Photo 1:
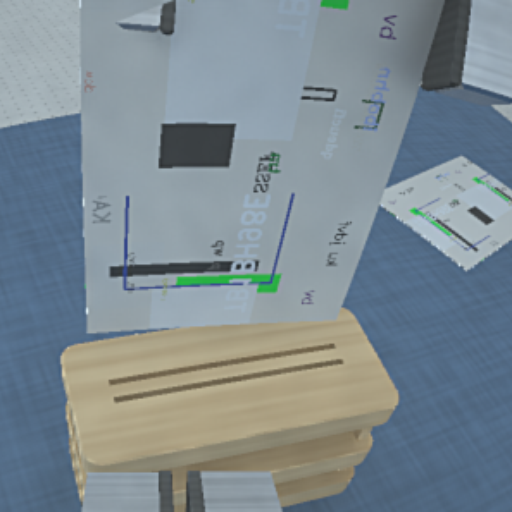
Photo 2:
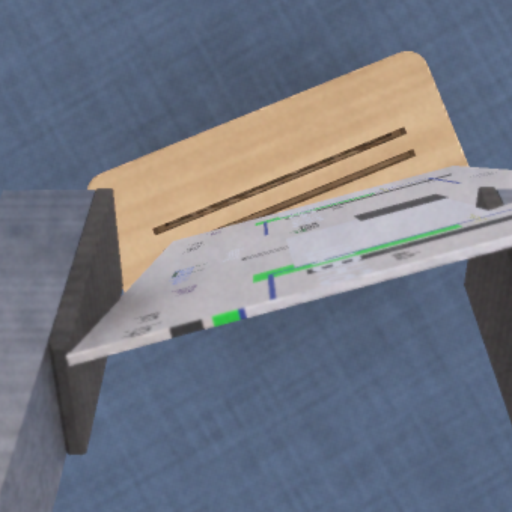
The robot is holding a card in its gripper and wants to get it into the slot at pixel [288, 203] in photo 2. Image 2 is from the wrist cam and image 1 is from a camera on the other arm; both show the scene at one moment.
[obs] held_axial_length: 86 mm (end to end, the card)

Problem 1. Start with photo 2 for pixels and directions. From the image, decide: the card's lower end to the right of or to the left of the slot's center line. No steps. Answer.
right

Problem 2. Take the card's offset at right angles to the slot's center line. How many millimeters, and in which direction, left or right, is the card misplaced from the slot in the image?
4 mm, right

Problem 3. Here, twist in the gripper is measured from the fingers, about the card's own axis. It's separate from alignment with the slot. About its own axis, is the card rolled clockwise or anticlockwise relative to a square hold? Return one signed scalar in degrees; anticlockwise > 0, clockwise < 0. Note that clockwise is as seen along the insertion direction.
14.9

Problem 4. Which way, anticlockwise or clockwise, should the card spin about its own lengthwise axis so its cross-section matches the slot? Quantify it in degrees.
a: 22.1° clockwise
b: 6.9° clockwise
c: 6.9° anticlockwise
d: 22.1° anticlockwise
c

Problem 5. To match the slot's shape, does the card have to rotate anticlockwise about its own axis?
yes

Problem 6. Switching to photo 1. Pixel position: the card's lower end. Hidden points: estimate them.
(216, 324)

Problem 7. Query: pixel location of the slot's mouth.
(228, 362)

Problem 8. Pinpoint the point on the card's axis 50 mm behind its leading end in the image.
(255, 112)

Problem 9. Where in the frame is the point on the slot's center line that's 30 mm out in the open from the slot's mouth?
(250, 263)

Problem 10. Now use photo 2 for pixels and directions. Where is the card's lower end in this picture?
(313, 205)

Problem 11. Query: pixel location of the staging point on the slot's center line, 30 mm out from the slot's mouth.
(295, 215)

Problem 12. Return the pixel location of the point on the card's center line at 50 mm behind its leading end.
(340, 232)

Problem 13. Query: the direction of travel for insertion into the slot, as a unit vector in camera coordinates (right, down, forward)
[0.01, 0.01, 1.00]

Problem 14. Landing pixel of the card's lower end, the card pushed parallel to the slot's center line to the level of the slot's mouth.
(309, 201)

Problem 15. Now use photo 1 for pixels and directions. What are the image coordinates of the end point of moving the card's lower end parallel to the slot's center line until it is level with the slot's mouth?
(209, 361)

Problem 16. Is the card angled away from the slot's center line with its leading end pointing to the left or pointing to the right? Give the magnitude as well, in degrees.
0.0°
